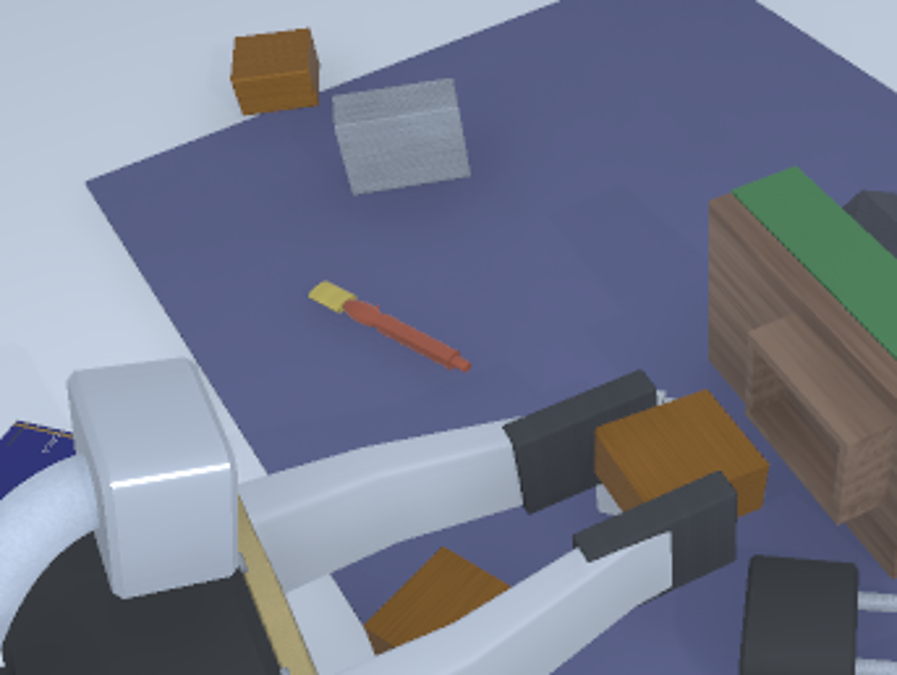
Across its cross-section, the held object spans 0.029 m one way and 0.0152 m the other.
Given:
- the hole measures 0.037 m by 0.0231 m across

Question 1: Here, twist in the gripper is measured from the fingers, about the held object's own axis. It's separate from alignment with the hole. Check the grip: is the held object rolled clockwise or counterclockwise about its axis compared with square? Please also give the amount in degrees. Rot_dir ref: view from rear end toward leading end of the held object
0°
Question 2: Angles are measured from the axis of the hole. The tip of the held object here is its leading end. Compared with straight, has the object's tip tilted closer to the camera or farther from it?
Farther from the camera.
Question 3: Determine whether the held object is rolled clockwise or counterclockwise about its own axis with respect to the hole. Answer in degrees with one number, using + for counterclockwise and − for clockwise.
0
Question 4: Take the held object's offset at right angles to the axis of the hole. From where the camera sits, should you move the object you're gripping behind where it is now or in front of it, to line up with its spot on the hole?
In front
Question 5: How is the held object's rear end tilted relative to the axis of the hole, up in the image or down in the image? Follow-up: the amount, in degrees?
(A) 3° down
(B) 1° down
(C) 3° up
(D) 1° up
C
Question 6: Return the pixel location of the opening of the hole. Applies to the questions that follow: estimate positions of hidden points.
[792, 428]
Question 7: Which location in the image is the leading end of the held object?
[736, 446]
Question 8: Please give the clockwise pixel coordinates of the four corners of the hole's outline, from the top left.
[753, 347], [839, 445], [831, 510], [751, 413]
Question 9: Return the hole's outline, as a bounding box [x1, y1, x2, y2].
[751, 347, 839, 510]
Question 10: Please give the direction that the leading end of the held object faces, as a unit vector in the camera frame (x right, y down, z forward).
[0.88, -0.34, 0.33]
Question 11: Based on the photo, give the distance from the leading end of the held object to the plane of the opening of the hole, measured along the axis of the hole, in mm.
11.9
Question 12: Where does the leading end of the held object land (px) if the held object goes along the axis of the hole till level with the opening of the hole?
[778, 428]
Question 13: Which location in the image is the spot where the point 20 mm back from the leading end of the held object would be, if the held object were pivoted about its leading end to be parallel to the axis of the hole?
[665, 478]
